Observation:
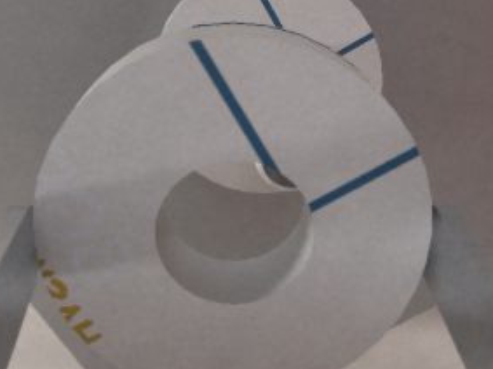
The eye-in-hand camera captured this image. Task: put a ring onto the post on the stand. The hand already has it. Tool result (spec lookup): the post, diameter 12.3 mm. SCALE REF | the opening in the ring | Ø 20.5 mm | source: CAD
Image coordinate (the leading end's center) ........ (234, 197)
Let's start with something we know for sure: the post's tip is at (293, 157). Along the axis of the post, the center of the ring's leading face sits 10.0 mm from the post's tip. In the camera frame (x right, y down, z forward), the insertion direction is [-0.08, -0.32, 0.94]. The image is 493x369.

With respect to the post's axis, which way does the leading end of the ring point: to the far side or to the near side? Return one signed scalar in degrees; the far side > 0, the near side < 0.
0.9

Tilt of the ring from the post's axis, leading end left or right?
Right

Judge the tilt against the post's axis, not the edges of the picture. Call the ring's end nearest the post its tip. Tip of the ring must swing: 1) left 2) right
1
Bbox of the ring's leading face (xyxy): [55, 23, 408, 347]
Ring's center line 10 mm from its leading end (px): (234, 228)
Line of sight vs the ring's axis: 23.4°
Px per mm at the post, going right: 6.3
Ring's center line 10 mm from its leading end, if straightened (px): (237, 228)
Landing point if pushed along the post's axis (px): (231, 172)
